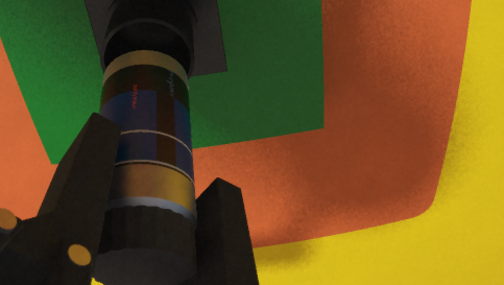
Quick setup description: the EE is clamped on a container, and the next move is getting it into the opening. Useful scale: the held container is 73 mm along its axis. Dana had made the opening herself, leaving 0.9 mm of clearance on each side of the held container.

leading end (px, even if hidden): (145, 79)
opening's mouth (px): (147, 61)
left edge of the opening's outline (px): (104, 55)
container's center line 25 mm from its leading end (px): (144, 132)
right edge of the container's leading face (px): (181, 81)
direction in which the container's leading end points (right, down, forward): [-0.05, -0.61, 0.79]
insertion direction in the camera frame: [-0.02, -0.46, 0.89]
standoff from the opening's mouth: 6.8 mm
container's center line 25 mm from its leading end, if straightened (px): (140, 122)
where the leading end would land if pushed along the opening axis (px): (146, 69)
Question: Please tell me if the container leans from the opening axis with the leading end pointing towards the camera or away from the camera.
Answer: towards
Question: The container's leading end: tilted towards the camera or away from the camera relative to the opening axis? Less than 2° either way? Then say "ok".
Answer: towards
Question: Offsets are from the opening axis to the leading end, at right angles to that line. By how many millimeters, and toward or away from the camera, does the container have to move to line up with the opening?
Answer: 3.4 mm toward the camera.
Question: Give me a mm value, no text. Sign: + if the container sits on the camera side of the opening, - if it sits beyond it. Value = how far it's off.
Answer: -3.4
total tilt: 11°
